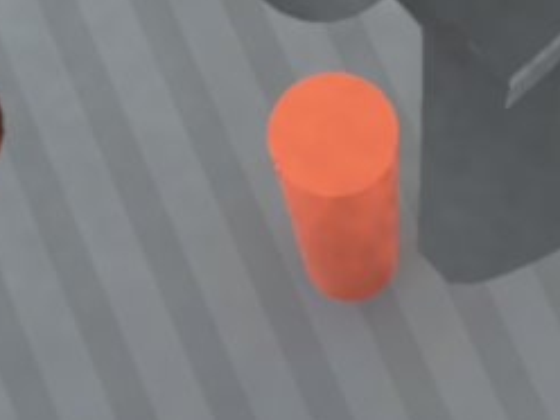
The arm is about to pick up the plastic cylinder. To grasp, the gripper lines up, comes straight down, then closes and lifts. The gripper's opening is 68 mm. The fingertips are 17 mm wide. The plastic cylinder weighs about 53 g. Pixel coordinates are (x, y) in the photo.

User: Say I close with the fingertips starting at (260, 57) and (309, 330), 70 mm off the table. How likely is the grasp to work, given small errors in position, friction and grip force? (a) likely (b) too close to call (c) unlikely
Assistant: b
